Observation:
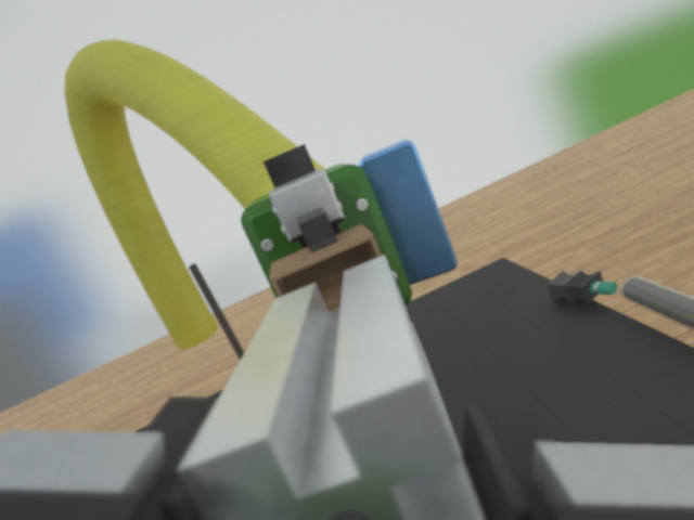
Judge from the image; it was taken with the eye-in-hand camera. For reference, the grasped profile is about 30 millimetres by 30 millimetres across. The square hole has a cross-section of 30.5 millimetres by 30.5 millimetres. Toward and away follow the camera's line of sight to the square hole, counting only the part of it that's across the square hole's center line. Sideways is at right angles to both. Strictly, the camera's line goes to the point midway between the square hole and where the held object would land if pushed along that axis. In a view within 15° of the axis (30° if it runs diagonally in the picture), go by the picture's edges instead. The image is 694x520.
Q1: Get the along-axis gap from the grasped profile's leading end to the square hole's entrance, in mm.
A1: 21 mm
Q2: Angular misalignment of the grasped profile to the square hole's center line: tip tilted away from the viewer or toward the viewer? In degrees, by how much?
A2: Away, 3°
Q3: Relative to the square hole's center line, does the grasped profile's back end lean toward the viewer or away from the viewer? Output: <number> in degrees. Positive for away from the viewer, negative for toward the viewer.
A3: -3
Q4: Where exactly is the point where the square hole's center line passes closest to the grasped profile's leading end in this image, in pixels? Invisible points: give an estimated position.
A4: [351, 328]
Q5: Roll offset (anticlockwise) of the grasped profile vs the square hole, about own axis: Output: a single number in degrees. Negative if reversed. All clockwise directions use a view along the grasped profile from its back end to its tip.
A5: 0
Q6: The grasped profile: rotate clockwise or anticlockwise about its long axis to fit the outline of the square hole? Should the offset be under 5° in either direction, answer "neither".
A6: neither
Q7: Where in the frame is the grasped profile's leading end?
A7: [352, 329]
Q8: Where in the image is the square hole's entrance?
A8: [342, 305]
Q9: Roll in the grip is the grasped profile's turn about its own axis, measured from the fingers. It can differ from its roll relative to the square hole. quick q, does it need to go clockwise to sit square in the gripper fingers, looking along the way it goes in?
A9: yes
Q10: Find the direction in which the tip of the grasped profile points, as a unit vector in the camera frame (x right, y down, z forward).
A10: [0.01, -0.20, 0.98]
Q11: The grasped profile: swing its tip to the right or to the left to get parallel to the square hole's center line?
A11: Left
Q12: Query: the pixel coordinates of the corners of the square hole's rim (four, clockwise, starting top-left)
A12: [275, 280], [370, 239], [406, 328], [316, 368]
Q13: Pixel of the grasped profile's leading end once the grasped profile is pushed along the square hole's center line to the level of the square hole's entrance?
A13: [343, 305]
